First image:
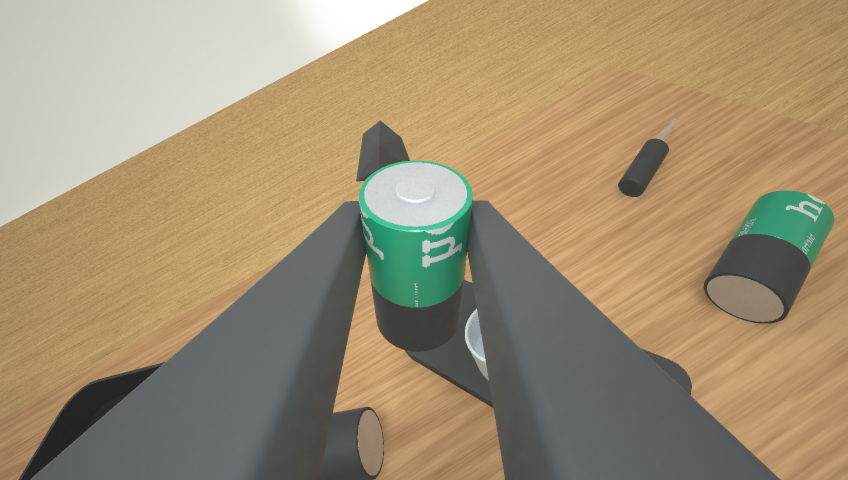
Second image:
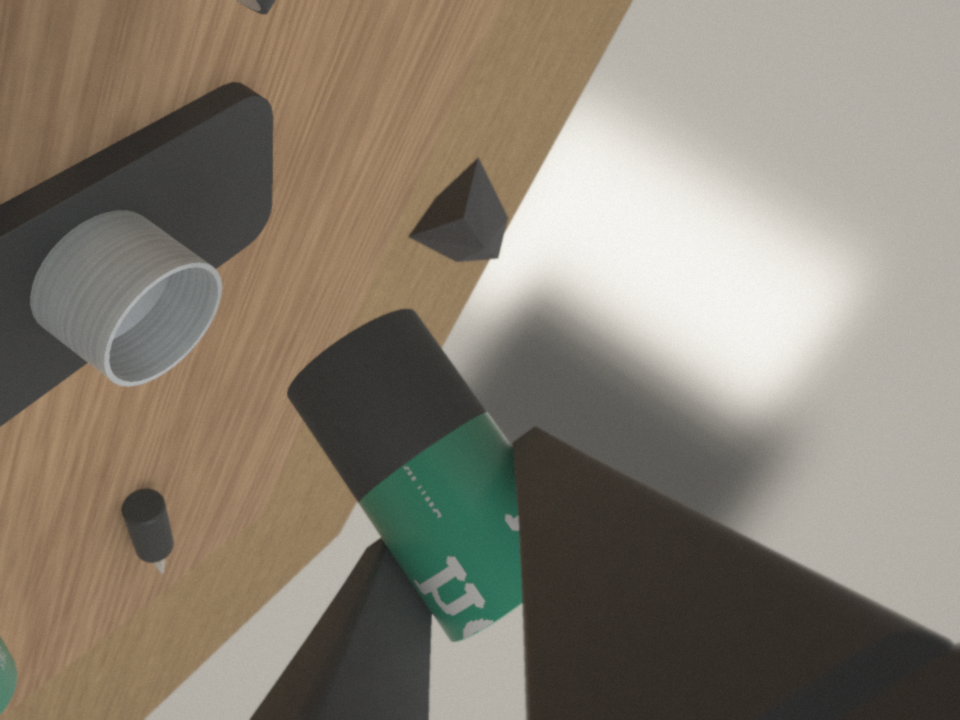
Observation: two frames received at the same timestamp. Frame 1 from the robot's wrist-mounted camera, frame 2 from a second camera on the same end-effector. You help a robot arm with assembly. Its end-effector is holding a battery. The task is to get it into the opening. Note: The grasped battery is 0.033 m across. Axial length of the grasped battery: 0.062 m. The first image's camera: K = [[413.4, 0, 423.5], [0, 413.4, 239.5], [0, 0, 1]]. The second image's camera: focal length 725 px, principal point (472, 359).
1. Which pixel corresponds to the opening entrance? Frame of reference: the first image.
(502, 329)
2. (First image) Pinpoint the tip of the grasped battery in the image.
(418, 314)
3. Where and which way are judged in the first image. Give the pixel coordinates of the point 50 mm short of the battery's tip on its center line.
(416, 219)
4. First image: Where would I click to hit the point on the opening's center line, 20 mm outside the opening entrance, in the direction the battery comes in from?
(493, 305)
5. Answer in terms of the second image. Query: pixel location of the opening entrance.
(167, 325)
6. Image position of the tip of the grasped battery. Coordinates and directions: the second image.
(352, 353)
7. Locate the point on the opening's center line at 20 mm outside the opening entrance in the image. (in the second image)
(225, 369)
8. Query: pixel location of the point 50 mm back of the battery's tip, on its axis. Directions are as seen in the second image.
(485, 547)
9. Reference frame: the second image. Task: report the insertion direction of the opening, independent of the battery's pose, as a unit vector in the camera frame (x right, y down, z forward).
[-0.81, -0.56, 0.16]
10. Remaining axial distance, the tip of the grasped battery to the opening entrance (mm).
51.7 mm
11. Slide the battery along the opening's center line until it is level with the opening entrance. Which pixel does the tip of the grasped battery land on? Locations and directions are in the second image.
(174, 226)
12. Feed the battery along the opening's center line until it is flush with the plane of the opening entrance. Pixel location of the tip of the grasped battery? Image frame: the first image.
(455, 375)
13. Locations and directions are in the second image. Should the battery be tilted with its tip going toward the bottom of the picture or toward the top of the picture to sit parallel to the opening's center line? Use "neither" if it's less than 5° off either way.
Down
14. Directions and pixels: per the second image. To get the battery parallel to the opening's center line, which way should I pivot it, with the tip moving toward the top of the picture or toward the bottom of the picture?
Down
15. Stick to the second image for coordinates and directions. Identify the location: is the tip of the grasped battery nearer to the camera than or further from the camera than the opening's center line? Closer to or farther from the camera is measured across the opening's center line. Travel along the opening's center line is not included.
Nearer
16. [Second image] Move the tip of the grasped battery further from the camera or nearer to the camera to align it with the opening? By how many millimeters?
Further, 25.5 mm
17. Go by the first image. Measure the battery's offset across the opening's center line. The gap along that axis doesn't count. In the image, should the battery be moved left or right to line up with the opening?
Right
